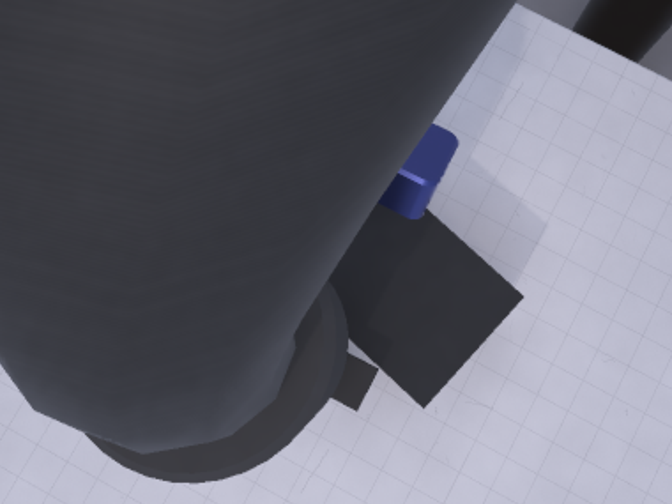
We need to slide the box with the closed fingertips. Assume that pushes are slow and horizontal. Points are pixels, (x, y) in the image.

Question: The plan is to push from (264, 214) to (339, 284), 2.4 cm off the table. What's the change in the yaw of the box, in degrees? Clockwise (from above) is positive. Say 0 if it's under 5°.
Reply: -20
